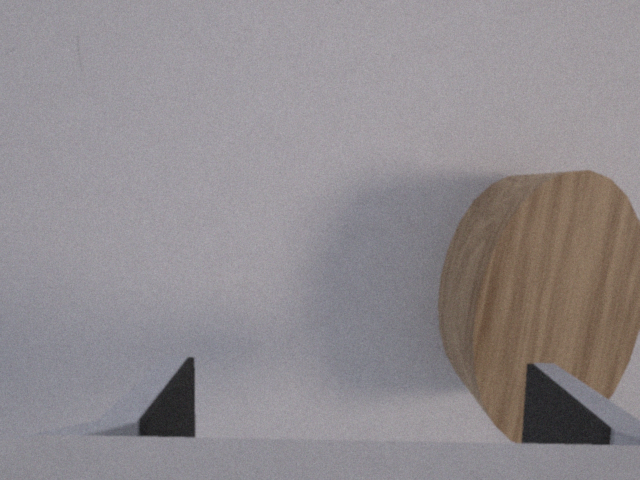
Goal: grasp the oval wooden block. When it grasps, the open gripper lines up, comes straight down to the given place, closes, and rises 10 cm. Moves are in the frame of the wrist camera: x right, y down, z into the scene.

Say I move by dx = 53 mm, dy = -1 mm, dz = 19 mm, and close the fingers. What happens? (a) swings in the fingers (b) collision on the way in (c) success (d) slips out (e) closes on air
c

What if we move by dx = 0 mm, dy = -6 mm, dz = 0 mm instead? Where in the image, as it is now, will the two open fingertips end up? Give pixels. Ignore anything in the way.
(195, 373) and (523, 379)

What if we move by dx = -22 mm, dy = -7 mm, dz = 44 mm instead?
(164, 330) and (396, 334)

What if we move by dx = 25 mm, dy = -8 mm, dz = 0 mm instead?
(301, 365) and (629, 371)
